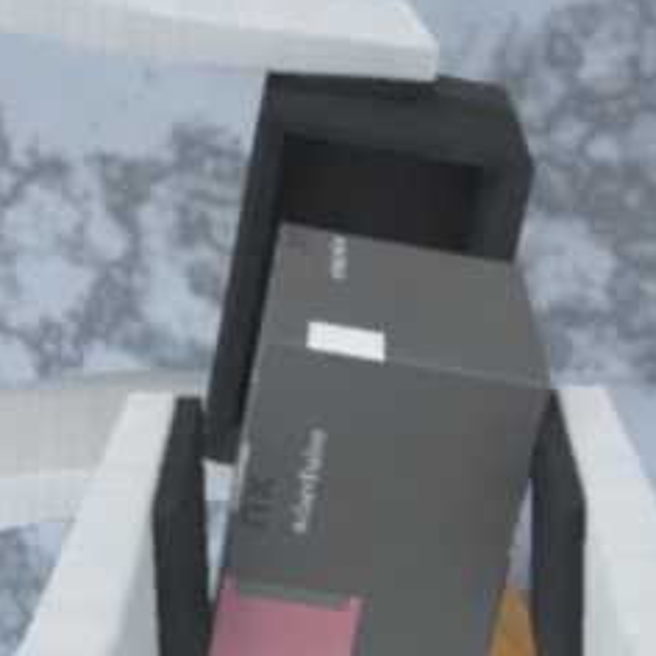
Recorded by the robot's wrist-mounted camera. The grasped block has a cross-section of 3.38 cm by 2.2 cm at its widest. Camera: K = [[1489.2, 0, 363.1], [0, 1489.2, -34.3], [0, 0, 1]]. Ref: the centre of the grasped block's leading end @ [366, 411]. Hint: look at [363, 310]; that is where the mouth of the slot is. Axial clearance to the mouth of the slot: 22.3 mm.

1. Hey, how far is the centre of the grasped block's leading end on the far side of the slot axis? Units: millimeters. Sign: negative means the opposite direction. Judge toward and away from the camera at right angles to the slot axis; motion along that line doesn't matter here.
-0.4

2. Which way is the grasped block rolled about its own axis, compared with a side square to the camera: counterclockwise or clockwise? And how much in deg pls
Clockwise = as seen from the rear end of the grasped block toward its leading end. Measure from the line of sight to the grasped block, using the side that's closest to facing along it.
clockwise, 11.1 deg

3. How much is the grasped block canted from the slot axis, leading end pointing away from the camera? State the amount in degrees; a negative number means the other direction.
0.1

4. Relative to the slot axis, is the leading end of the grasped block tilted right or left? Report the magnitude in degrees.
right, 0.2 deg

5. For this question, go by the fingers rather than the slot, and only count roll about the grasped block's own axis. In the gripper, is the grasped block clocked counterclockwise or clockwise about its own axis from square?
clockwise
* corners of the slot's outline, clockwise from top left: [284, 138], [502, 176], [437, 473], [229, 438]
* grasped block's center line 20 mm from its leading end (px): [367, 538]
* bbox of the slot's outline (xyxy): [229, 138, 502, 473]
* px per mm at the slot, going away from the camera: 8.7
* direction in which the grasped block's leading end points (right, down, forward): [0.00, -0.21, 0.98]
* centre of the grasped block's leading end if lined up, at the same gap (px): [364, 415]
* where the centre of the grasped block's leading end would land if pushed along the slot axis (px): [365, 306]
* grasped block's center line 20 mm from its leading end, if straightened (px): [368, 538]
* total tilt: 0.2 deg
